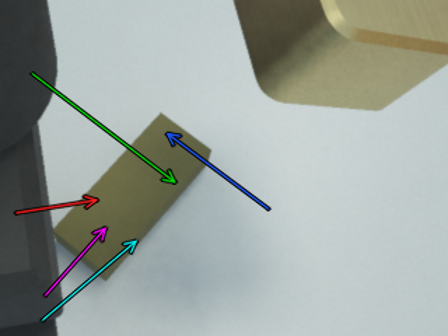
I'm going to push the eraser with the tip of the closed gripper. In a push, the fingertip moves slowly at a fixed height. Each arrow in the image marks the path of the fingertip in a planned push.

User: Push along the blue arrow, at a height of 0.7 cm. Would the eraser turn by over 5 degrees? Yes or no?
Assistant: Yes
